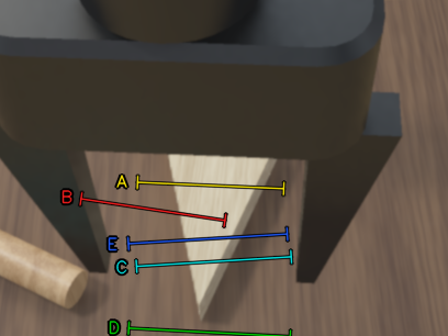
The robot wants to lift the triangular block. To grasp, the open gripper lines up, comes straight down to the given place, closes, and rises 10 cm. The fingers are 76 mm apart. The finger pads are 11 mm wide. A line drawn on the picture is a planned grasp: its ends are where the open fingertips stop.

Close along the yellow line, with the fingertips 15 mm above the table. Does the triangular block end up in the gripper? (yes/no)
yes
